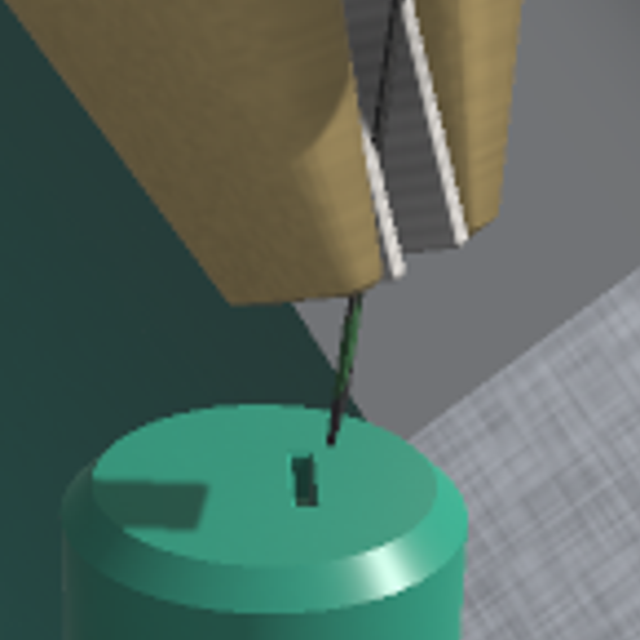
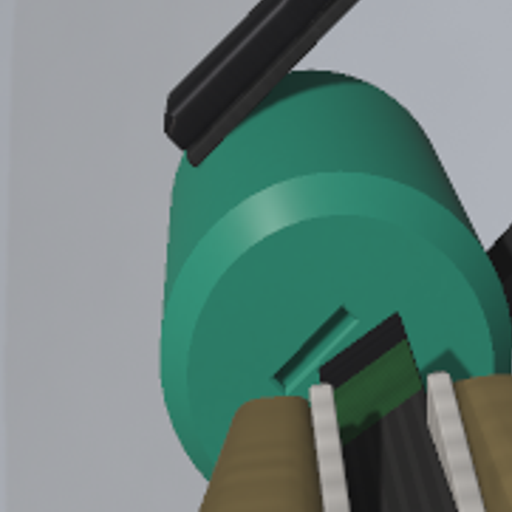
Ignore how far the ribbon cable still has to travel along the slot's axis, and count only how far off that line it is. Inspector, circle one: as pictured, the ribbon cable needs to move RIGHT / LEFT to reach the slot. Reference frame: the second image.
Left
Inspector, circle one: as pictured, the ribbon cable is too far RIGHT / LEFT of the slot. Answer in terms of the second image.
Right
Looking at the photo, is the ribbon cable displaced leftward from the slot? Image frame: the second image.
No
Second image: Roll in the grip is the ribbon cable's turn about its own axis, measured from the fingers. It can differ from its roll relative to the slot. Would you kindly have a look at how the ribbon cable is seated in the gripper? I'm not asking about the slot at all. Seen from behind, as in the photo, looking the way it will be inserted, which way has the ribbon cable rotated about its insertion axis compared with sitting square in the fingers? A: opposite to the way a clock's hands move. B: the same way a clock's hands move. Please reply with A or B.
A
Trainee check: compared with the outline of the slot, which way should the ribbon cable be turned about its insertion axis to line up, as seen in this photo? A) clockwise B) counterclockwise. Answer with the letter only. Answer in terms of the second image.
B
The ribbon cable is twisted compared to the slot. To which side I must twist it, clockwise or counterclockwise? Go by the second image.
Counterclockwise
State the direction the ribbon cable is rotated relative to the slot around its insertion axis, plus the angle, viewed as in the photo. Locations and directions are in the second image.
clockwise, 11°
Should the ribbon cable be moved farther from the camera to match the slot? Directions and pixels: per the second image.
Yes
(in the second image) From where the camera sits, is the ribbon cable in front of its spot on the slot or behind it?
in front
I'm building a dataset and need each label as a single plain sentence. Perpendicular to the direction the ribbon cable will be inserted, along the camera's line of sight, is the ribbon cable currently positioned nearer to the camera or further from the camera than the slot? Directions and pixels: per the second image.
It is positioned nearer to the camera.
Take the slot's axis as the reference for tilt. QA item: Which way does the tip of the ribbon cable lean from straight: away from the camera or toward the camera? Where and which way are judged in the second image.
The tip leans 6° away from the camera.
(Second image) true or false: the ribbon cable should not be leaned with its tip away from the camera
true
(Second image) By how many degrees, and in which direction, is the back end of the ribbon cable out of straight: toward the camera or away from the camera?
6°, toward the camera
